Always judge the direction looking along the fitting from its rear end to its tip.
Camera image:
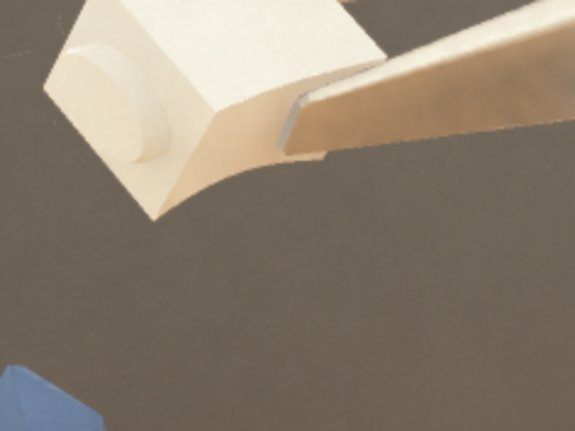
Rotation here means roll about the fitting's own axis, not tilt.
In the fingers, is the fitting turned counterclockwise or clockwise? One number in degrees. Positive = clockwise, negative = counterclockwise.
-4.8
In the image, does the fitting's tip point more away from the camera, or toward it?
toward
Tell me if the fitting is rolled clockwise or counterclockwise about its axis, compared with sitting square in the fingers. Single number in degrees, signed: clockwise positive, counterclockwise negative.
-4.8
